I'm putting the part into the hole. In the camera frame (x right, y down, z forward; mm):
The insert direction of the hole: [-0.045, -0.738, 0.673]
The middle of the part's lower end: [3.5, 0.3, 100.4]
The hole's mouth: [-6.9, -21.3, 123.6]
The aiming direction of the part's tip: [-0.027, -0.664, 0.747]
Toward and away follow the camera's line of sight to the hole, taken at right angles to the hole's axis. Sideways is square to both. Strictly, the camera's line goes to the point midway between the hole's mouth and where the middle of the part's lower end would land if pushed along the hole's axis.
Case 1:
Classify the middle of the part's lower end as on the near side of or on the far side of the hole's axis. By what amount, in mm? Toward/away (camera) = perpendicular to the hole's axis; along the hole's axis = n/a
near side, 2 mm
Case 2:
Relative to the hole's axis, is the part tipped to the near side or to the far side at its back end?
near side
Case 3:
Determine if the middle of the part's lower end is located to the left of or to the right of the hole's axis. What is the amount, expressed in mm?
right, 9 mm
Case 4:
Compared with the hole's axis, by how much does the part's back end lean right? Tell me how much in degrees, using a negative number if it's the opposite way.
-1
